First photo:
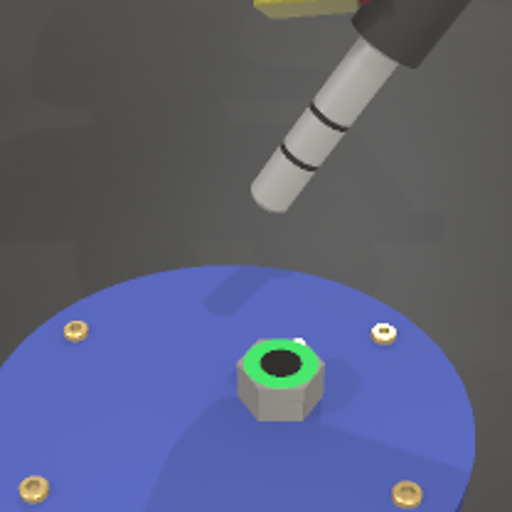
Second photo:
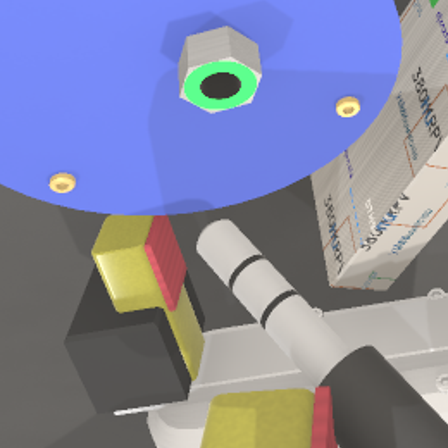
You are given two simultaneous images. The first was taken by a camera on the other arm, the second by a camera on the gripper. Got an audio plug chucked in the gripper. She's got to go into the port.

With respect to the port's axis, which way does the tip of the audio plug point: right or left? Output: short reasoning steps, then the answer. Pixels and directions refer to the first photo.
Tip at [265, 201]
30 mm back along its center line: [385, 42]
If it were straight, that would be at [269, 6]
The difference has a component of 117.9 px right
At about 7.64 px/mm, that's 117.9 / 7.64 = 15.4 mm
Its tail end leans asin(15.4 / 30) = 31° that way, so its tip points left
Answer: left

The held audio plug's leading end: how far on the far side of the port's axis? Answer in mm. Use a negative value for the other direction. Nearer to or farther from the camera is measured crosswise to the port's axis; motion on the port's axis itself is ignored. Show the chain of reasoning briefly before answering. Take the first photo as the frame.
The first photo: tip at [265, 201], port at [280, 363]
The second photo: tip at [211, 233], port at [220, 85]
Let g be the gap along the axis, d the offset away from the first photo's camera, and s the offset to the right in the first photo
s ≈ -2.8 mm
In the first photo it looks 23.7 mm out along the axis: 0.75 g + 0.66 d + 0.01 s = 23.7
In the second photo it looks 21.2 mm out along the axis: 0.75 g - 0.65 d - 0.15 s = 21.2
Solving: g = 29.7 mm, d = 2.3 mm
Answer: 2.3

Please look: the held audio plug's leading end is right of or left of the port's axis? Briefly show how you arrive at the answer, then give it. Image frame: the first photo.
Tip at [265, 201], port at [280, 363]
Gap along the axis ≈ 29.6 mm
Pushed straight in, it lands at [264, 354]
Its miss has a component of 16.9 px left
Scale that way ≈ 6.0 px/mm
Offset = 16.9 / 6.0 = 2.8 mm
Answer: left

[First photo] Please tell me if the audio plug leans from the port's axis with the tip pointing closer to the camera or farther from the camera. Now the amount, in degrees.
1° farther
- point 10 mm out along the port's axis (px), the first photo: [282, 315]
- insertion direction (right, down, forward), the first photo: [-0.04, 0.76, 0.65]
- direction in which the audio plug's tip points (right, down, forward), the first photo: [-0.55, 0.63, 0.55]
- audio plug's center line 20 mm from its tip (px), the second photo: [295, 326]
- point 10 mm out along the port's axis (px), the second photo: [224, 131]
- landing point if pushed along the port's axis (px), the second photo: [201, 82]

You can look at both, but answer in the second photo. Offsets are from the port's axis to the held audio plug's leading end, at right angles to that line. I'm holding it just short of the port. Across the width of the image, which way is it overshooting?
To the left.

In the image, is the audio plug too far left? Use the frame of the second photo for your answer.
Yes

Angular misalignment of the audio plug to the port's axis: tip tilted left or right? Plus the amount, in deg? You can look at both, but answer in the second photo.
30° left

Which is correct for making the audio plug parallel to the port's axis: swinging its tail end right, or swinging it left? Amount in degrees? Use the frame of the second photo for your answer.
30° left
